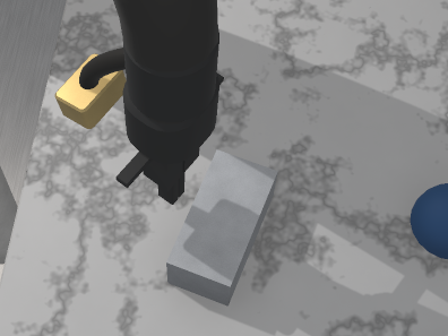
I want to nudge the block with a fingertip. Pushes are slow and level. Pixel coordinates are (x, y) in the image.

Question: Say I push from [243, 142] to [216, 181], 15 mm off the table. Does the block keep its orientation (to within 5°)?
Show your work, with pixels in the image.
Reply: In the image, it goes mostly down.
The center of mass is at [222, 227].
The push's line passes left of the center of mass.
Pushing down, left of the center of mass, turns it counterclockwise.
Answer: No
